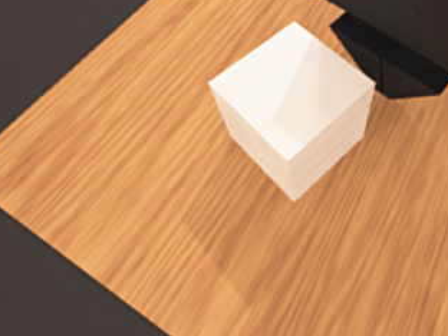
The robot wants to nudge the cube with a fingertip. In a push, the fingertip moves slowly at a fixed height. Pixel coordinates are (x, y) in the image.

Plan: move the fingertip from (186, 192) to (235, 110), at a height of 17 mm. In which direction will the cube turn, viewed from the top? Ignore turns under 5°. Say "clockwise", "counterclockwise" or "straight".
clockwise
